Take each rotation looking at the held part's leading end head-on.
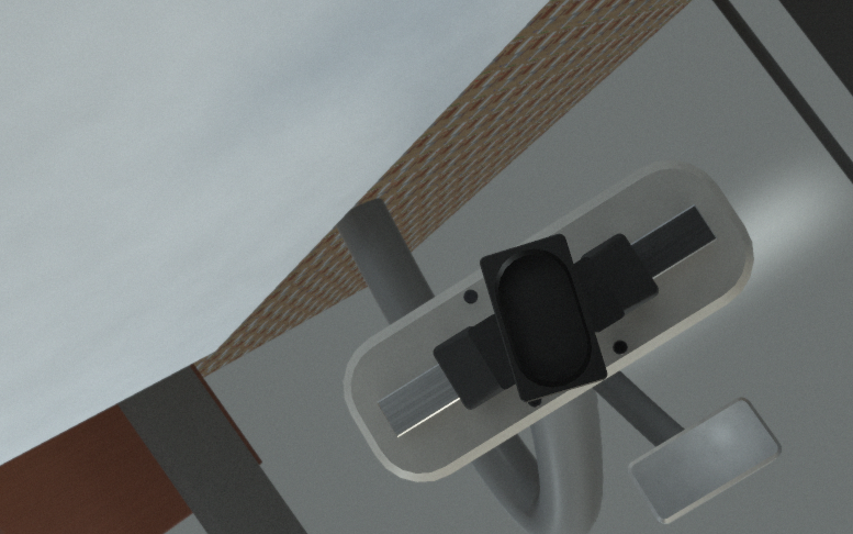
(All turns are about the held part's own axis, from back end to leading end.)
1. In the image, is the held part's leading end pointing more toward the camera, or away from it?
Toward
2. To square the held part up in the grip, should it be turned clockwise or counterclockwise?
Counterclockwise
